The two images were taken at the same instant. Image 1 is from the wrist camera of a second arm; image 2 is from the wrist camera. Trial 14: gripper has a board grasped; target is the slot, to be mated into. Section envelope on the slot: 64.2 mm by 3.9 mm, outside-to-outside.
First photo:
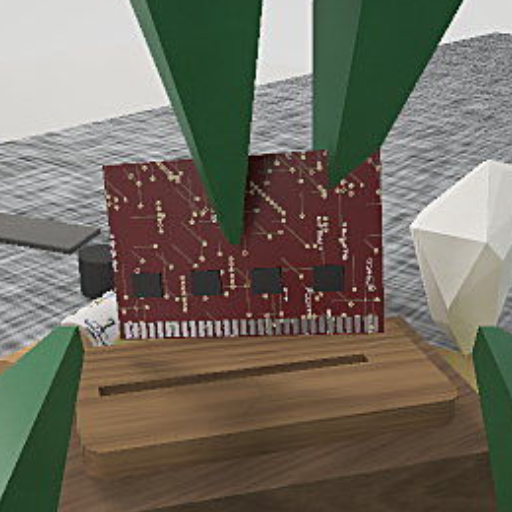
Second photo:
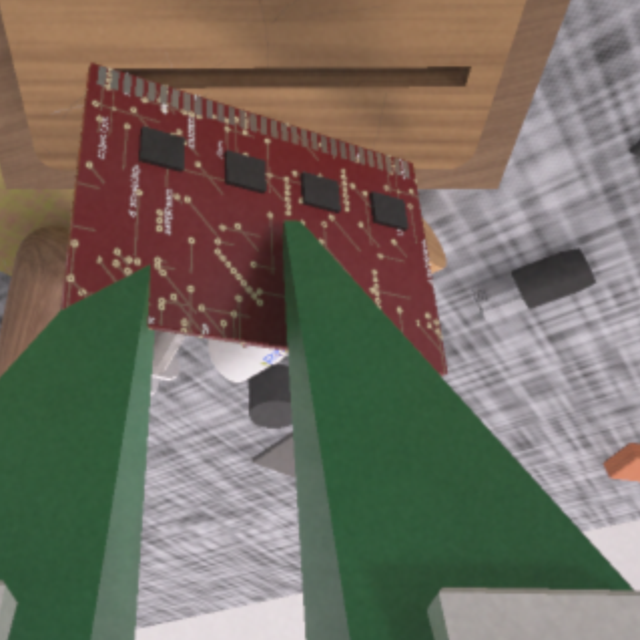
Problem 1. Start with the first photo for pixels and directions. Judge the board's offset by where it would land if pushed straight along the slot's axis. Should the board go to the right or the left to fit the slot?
It should go to the left.

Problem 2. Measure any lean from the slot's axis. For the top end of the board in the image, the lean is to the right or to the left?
left

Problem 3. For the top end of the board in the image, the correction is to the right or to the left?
right

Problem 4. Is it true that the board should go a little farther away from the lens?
No

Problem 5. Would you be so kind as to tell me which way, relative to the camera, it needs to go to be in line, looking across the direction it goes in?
Toward the camera

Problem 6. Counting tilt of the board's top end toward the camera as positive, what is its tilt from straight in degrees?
-17°

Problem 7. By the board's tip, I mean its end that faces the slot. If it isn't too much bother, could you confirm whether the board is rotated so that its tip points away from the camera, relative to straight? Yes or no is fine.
No
